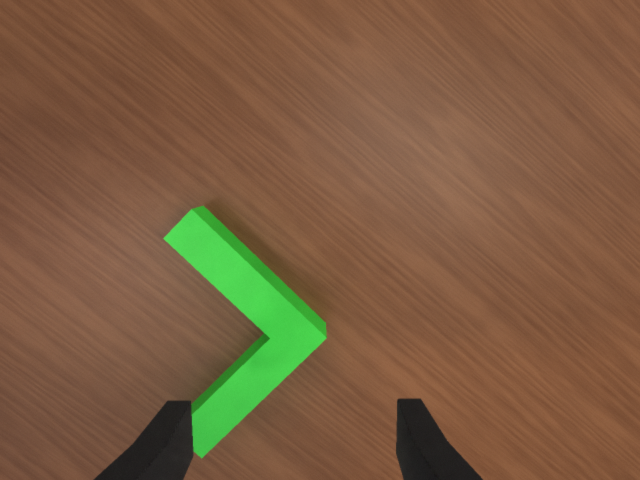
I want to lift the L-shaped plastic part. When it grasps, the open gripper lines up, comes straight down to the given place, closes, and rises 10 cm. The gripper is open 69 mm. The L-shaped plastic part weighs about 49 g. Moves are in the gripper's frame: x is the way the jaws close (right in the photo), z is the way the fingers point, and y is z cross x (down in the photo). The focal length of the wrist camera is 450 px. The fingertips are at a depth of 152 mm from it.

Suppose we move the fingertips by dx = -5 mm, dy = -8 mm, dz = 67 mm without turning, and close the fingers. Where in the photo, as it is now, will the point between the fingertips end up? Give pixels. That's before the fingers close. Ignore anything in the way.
[290, 334]

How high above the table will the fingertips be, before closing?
5 mm

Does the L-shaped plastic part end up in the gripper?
Yes

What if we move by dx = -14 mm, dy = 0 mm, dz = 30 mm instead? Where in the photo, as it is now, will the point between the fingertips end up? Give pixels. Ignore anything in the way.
[264, 386]

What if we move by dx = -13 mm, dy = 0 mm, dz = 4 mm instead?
[257, 422]
